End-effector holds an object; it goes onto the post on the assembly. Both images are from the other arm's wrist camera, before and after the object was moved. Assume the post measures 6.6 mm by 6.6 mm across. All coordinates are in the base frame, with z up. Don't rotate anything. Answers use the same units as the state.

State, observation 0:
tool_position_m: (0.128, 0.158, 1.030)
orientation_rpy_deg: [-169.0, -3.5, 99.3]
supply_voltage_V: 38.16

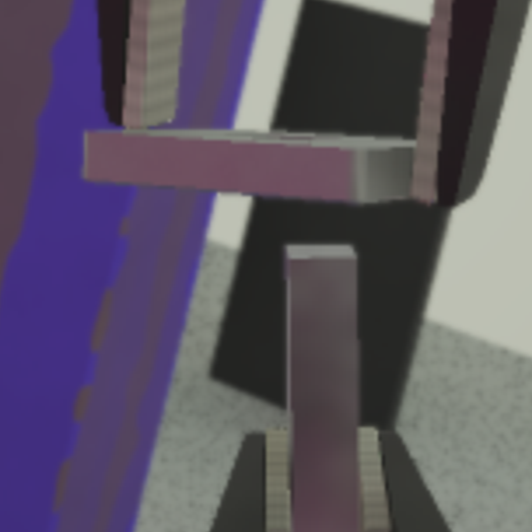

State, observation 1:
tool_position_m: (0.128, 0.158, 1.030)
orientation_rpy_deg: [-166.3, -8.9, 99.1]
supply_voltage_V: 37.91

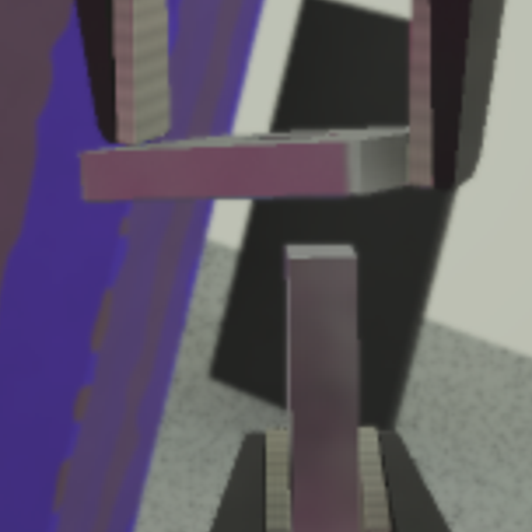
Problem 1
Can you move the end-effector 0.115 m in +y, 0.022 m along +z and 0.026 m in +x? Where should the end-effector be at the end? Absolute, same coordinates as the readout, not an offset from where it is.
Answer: (0.154, 0.273, 1.052)
